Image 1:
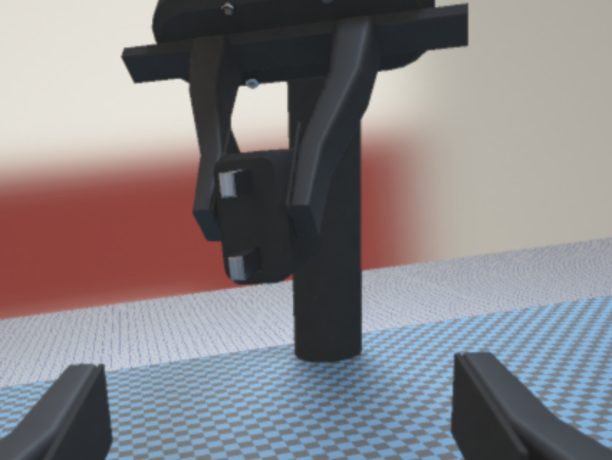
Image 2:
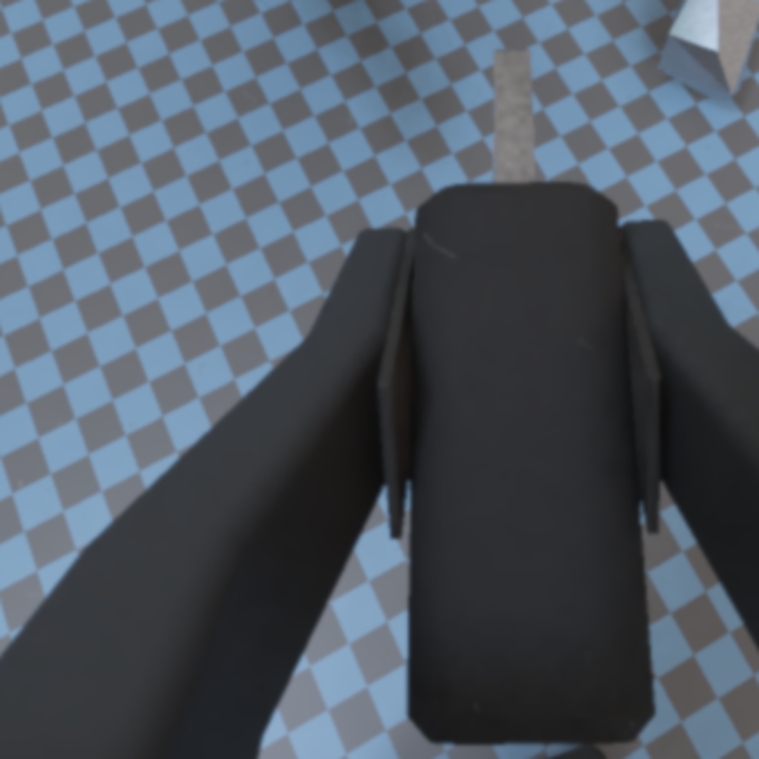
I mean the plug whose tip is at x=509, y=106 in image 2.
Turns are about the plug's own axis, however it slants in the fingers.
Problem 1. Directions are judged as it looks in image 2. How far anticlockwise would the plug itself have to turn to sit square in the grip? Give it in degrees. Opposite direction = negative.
2

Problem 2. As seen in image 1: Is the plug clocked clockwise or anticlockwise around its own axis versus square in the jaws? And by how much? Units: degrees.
anticlockwise, 2 degrees
